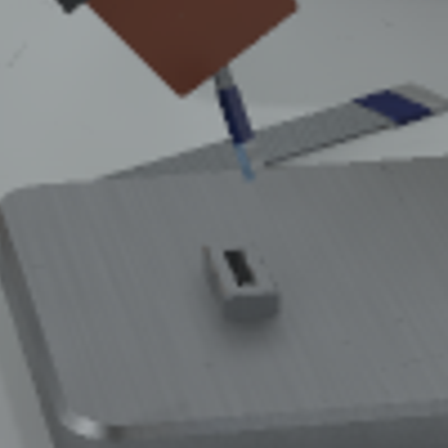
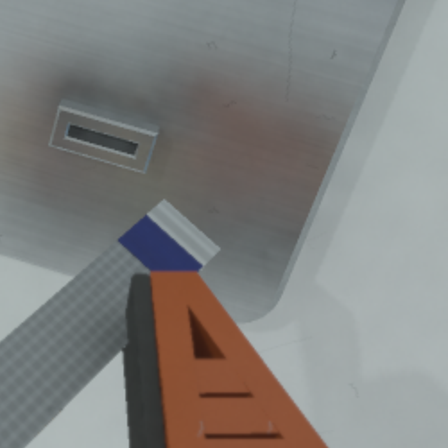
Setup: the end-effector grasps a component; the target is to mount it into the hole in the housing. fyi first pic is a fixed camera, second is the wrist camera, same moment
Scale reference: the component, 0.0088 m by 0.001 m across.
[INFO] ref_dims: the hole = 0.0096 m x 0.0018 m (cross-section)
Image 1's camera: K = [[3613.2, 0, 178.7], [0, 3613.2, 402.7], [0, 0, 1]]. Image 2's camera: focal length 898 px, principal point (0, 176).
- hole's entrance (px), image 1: (239, 266)
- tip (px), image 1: (256, 178)
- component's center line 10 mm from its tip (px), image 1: (226, 88)
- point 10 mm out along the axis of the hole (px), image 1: (240, 183)
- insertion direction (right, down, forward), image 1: [0.00, 0.89, 0.45]
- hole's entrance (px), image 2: (102, 140)
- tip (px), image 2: (190, 226)
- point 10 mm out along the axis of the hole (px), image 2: (92, 168)
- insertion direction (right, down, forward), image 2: [0.22, -0.39, 0.90]
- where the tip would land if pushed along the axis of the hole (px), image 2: (193, 173)
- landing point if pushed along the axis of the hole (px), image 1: (254, 316)

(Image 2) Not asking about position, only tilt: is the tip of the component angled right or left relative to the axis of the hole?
right

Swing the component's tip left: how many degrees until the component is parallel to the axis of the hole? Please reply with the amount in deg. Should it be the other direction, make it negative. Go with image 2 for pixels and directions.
26

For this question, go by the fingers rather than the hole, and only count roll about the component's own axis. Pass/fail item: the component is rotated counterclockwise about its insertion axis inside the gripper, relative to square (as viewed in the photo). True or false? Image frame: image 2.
False

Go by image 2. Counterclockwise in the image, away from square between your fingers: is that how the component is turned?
No

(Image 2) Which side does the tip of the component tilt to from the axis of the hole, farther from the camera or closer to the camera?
closer

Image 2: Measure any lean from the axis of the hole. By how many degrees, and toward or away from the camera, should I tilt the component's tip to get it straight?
13 degrees, away from the camera.

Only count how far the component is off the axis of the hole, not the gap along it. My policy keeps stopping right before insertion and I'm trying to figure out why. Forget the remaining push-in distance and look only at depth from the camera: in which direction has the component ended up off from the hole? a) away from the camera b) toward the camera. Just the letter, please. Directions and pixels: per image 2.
a

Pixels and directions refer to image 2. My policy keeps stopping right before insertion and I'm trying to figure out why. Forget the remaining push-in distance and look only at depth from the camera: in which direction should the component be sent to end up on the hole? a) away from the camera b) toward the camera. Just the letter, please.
b

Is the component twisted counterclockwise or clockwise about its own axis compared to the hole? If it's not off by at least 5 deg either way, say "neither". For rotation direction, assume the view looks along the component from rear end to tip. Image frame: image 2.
clockwise

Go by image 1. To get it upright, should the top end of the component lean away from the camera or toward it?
toward

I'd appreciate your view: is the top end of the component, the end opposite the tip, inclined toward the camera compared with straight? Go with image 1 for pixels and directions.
No
